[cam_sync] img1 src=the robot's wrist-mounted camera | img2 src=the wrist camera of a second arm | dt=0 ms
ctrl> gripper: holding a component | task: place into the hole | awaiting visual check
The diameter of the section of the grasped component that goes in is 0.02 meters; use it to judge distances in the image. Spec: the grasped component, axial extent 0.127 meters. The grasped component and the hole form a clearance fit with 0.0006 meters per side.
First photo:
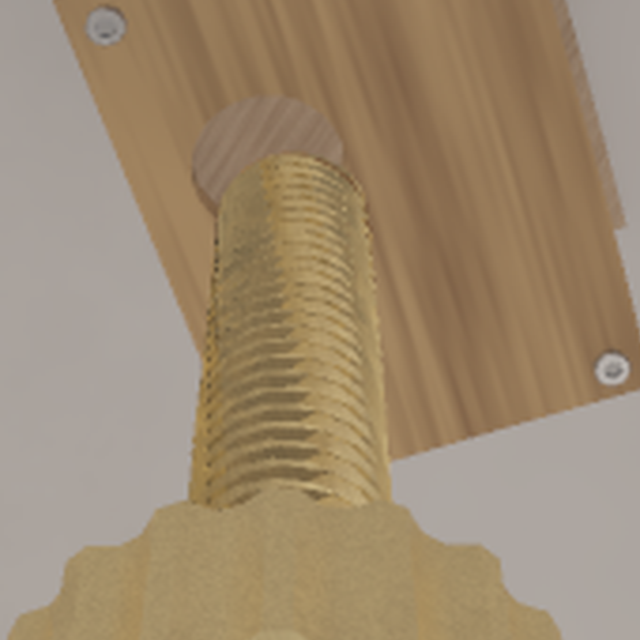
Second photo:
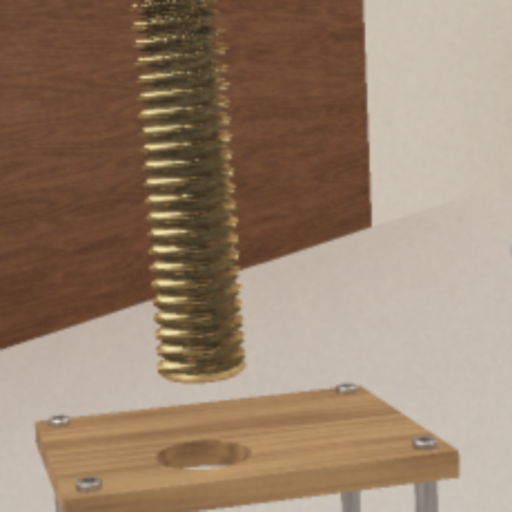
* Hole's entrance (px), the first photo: (268, 166)
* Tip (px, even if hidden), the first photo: (293, 218)
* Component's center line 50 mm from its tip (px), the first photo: (291, 397)
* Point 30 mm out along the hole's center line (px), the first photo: (278, 252)
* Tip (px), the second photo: (202, 371)
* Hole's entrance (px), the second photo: (203, 454)
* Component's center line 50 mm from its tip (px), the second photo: (186, 142)
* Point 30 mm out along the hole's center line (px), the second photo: (195, 319)
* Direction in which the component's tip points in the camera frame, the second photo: [0.07, 0.98, 0.20]
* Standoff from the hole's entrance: 18 mm
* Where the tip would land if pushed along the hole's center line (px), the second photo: (206, 451)
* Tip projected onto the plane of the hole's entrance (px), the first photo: (286, 169)
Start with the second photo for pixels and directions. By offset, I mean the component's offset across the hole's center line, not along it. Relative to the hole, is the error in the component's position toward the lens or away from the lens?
Away from the lens
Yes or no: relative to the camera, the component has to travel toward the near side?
Yes
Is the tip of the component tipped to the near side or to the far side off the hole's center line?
Far side
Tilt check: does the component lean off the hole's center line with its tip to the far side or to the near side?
Far side
